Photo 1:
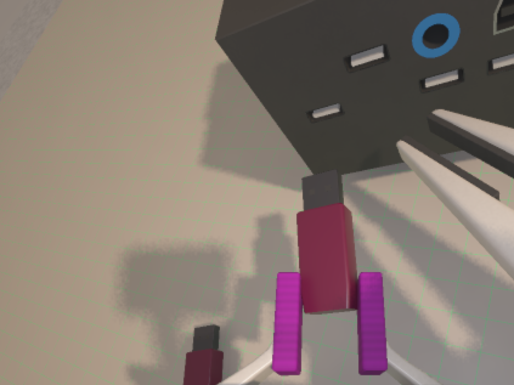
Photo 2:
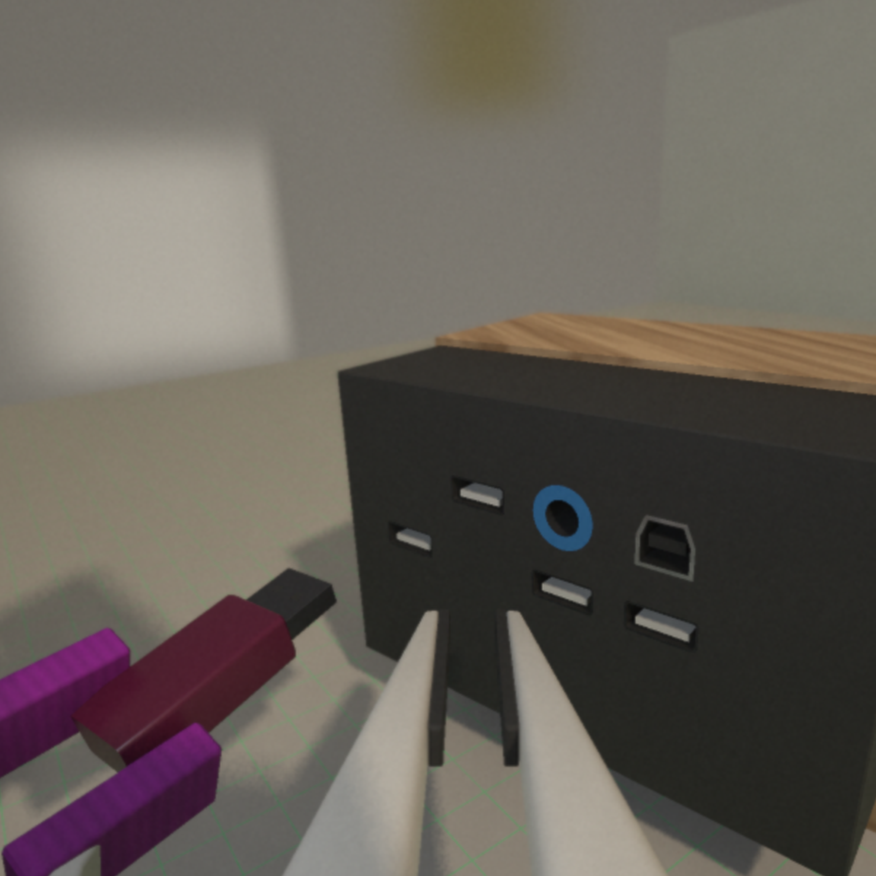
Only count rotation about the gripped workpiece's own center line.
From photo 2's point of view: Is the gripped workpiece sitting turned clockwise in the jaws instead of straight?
No
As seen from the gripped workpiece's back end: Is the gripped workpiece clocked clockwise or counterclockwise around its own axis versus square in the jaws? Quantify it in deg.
22° counterclockwise
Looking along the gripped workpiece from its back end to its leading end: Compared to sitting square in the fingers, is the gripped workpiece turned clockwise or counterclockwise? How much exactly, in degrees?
22° counterclockwise
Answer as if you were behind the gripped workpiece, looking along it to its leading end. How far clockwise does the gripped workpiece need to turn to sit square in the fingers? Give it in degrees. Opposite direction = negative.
+22
